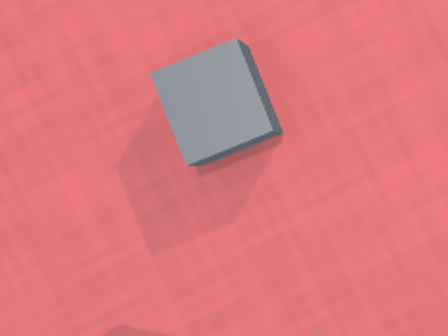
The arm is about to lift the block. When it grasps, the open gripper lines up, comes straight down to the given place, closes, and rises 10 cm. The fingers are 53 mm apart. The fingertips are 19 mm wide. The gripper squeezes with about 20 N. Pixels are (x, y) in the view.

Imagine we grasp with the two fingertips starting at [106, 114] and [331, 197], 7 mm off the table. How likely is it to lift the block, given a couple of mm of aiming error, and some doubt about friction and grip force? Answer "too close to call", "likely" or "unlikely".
too close to call
